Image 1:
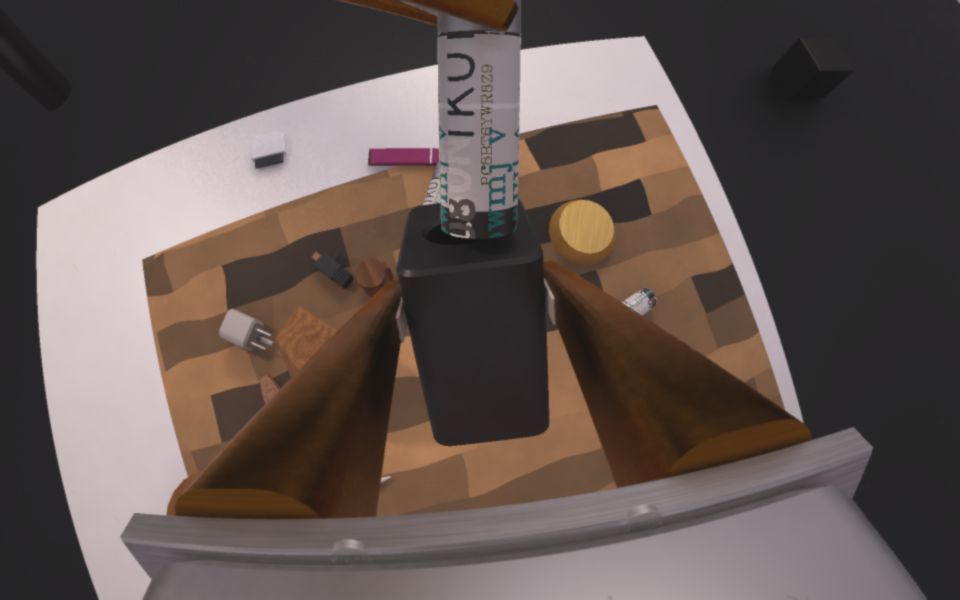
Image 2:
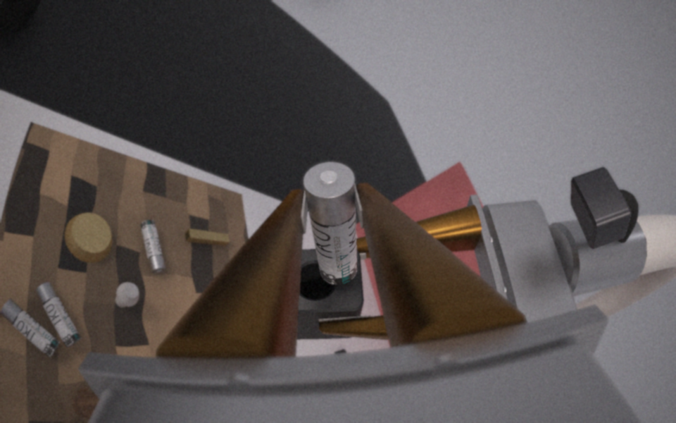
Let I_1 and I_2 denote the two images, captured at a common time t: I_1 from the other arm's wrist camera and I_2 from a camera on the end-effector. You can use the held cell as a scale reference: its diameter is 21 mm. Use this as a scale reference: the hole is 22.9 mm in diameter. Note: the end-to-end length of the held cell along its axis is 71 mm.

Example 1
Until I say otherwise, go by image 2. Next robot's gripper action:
Swing the held cell's rear end 4° to the right and 6° nearer to the camera, pivoting on its tip. Shift the held cell 13 mm to the left and 5 mm nearer to the camera. Then guide it straight in.
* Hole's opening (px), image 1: (462, 227)
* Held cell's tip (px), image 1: (479, 227)
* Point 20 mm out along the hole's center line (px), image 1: (454, 164)
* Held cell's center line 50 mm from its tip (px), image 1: (479, 43)
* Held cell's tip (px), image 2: (338, 268)
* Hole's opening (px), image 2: (315, 280)
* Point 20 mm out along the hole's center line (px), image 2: (313, 264)
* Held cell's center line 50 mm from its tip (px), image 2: (332, 210)
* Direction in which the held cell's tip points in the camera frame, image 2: [0.05, 0.65, 0.76]
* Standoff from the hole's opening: 5 mm
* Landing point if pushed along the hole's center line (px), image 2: (338, 272)
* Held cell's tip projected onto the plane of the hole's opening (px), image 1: (480, 243)

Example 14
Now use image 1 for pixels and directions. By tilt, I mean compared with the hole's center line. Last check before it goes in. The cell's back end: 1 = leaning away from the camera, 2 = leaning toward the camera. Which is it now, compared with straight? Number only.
1
